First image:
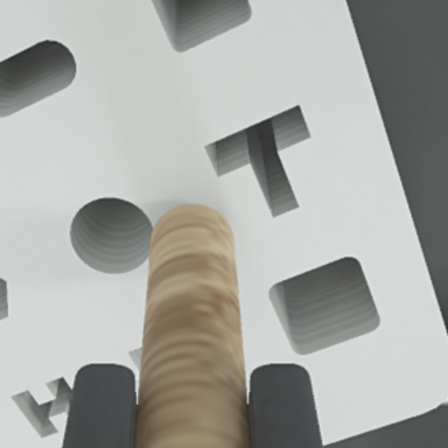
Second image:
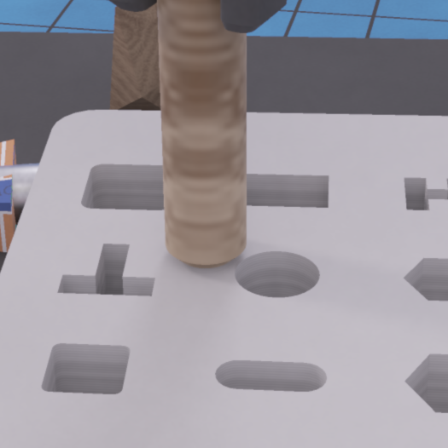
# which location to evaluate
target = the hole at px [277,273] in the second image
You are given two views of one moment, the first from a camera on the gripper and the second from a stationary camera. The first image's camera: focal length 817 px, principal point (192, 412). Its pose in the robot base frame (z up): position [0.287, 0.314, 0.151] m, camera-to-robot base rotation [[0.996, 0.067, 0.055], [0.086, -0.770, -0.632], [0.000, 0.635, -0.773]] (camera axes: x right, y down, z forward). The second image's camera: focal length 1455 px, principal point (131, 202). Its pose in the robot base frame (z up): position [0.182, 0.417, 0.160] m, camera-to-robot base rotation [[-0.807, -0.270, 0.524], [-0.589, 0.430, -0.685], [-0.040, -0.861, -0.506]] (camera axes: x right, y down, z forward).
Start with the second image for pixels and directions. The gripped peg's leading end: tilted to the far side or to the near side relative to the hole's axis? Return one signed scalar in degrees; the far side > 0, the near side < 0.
0

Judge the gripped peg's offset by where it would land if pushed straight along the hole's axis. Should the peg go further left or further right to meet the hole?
right

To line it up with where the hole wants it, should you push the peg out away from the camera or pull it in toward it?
Pull in
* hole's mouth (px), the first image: (112, 236)
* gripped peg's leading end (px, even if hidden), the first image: (192, 237)
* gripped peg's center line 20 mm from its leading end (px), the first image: (192, 305)
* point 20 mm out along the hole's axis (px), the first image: (101, 304)
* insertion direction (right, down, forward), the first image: [0.00, -0.63, 0.77]
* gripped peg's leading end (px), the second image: (206, 253)
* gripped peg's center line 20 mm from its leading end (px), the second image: (204, 143)
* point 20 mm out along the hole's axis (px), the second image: (278, 161)
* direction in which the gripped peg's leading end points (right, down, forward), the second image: [0.04, 0.86, 0.51]
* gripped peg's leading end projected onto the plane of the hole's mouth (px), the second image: (206, 254)
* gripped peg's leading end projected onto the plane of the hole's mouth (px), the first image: (192, 236)

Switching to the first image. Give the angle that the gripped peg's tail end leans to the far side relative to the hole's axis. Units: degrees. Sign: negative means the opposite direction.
0

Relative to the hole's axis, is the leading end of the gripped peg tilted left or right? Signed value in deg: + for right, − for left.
0
